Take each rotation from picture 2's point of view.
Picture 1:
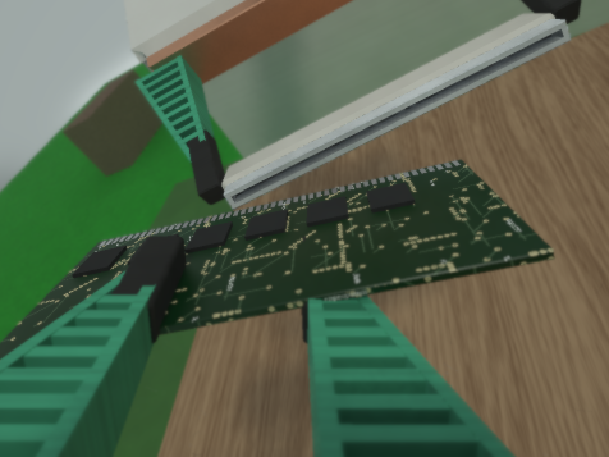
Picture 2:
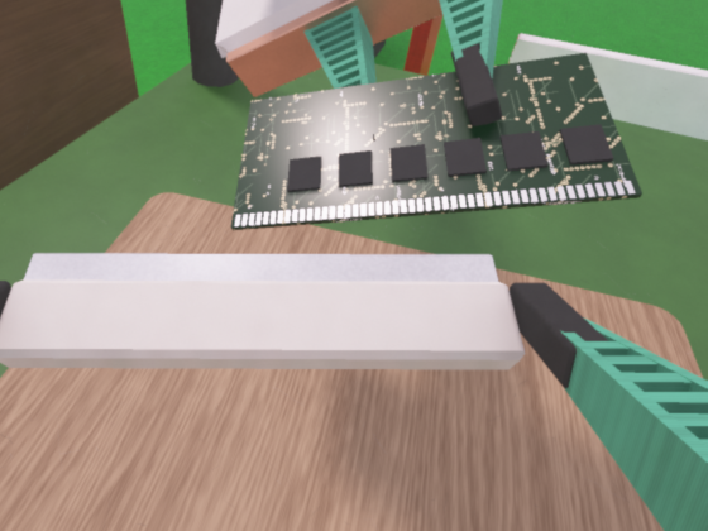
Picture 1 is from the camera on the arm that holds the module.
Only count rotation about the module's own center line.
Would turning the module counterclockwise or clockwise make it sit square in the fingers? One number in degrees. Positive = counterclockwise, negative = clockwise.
15
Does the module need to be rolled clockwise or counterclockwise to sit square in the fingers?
Counterclockwise
